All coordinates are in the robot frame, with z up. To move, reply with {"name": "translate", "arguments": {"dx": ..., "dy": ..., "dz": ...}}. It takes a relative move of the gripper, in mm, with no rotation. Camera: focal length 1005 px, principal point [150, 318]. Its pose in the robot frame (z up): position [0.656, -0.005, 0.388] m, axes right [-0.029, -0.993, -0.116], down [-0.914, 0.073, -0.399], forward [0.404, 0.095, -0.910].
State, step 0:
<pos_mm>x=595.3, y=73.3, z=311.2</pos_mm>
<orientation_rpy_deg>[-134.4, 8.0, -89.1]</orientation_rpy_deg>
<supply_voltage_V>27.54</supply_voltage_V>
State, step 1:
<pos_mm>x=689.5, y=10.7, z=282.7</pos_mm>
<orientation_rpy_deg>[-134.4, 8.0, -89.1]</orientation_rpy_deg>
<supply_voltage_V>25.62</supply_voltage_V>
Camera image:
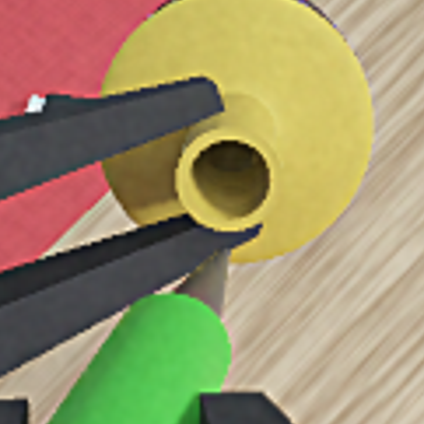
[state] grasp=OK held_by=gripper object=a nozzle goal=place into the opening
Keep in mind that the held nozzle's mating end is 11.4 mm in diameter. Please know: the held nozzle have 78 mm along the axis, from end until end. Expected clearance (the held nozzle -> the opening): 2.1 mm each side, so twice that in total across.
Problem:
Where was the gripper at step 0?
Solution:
x=595.3, y=73.3, z=311.2

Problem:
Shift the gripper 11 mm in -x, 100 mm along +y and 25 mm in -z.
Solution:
{"name": "translate", "arguments": {"dx": -11.0, "dy": 100.0, "dz": -25.0}}

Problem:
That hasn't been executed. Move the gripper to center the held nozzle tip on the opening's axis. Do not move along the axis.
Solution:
{"name": "translate", "arguments": {"dx": 3.6, "dy": -0.8, "dz": 3.6}}
